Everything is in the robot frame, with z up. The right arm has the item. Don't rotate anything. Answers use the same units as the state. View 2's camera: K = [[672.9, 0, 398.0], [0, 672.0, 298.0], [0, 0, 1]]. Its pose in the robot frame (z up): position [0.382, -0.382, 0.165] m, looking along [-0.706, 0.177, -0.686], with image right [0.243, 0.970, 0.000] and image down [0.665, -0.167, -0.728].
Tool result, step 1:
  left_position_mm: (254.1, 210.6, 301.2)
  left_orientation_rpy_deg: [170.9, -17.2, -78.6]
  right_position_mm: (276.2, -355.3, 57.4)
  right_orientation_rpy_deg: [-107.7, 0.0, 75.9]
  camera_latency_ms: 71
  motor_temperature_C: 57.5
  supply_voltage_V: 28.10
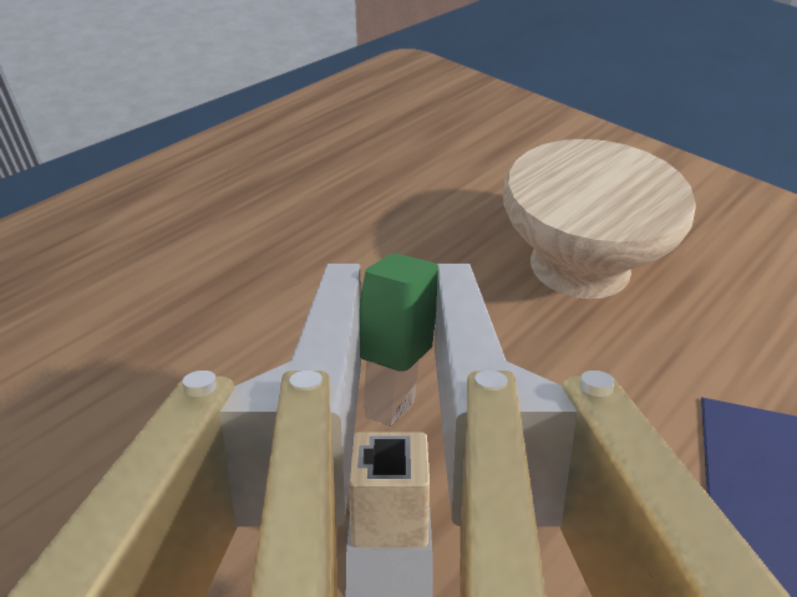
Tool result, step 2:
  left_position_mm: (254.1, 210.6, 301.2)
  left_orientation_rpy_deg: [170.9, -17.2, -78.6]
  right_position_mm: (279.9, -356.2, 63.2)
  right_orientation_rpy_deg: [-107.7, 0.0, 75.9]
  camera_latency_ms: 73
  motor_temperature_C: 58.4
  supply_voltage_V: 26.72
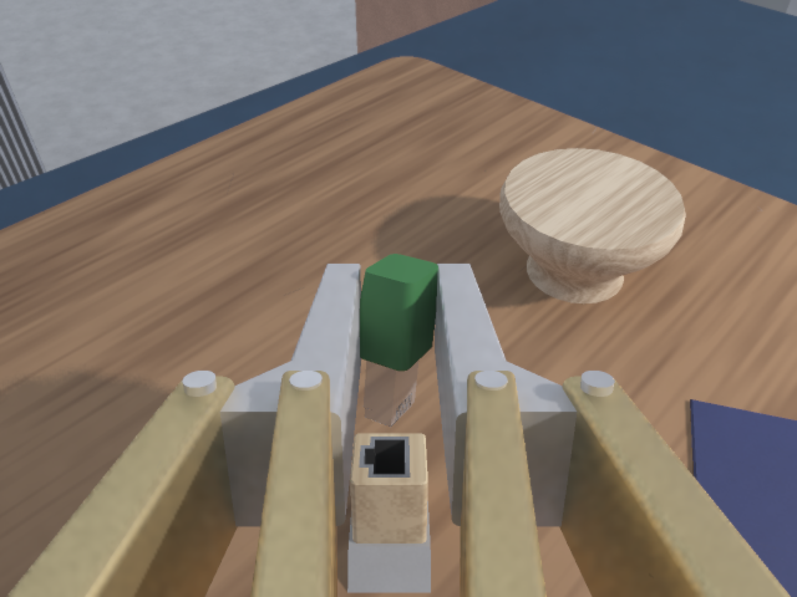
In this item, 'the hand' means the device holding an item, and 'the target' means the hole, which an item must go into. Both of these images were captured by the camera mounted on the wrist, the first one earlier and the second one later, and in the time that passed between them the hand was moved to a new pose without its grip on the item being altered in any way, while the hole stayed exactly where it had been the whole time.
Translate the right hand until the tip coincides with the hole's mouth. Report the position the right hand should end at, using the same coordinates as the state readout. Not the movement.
(284.5, -357.5, 52.2)

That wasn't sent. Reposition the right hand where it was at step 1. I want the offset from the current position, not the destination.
(-3.7, 0.9, -5.8)

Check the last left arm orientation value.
[170.9, -17.2, -78.6]

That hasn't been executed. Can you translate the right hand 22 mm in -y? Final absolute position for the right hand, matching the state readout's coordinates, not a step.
(279.9, -378.2, 63.2)
